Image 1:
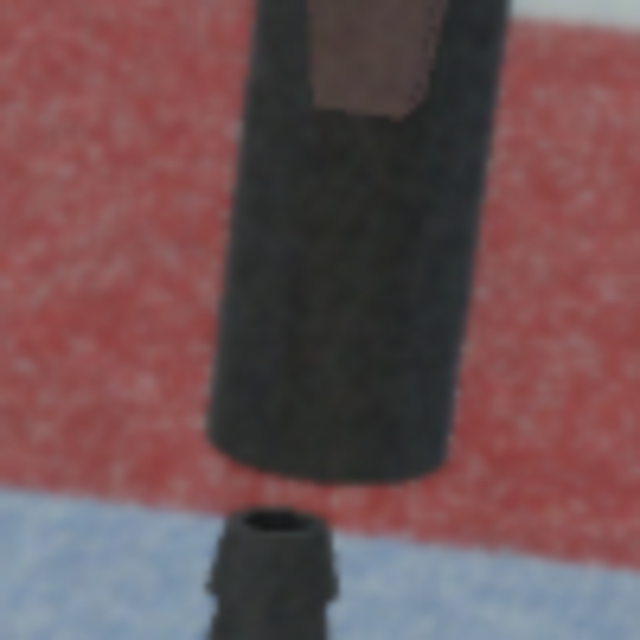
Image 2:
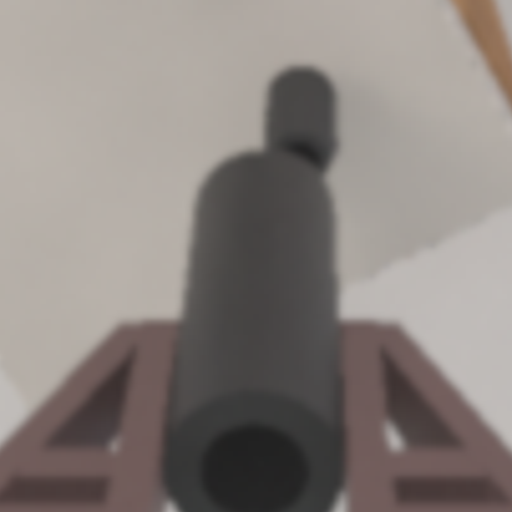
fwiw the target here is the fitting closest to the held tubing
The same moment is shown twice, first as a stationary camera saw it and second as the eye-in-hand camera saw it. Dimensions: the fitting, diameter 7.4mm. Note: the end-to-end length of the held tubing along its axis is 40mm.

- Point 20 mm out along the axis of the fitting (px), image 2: (299, 252)
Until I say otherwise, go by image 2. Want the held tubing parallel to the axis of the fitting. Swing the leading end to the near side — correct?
No
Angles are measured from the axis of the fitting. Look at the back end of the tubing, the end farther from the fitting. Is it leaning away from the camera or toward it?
Away
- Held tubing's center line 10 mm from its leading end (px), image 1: (348, 267)
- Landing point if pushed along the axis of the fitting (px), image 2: (265, 188)
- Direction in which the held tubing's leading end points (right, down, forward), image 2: [0.00, -0.27, 0.96]
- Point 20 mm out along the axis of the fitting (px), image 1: (305, 159)
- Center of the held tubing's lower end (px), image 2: (264, 212)
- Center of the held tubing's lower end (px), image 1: (325, 450)
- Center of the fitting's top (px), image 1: (277, 521)
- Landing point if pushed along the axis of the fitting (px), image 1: (317, 545)
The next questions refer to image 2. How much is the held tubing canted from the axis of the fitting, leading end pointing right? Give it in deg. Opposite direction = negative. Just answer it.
0
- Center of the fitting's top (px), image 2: (300, 160)
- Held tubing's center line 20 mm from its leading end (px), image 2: (260, 324)
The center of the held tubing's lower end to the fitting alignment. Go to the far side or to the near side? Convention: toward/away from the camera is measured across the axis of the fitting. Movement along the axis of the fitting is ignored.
Near side
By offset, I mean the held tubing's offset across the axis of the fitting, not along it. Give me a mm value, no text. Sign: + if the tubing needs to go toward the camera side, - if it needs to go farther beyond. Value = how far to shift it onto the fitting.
3.1
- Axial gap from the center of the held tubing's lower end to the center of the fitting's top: 5.4 mm
